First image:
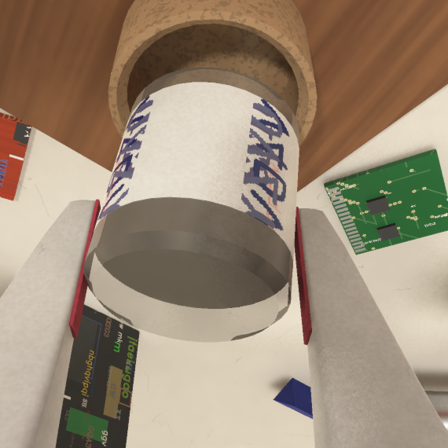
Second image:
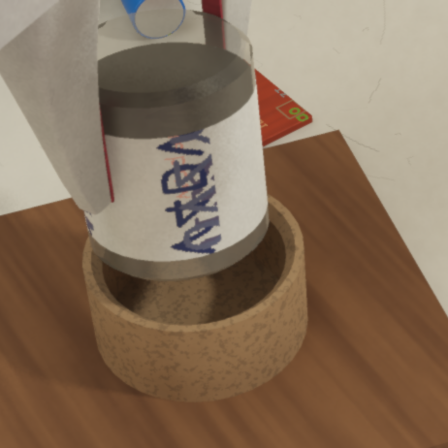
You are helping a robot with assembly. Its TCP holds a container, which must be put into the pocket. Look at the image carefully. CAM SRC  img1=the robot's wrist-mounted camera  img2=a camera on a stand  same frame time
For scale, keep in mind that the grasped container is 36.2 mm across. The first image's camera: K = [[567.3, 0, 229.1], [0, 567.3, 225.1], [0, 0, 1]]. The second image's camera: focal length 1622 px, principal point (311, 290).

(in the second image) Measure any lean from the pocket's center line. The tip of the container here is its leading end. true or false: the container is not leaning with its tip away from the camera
true
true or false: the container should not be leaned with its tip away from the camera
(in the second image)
false
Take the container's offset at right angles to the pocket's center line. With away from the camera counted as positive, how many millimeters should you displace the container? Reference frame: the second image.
-1 mm
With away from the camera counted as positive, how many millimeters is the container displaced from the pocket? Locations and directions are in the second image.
1 mm
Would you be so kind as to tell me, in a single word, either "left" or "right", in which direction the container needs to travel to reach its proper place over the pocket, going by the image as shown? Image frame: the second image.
right
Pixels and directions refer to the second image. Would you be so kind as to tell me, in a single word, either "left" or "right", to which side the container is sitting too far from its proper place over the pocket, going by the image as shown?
left
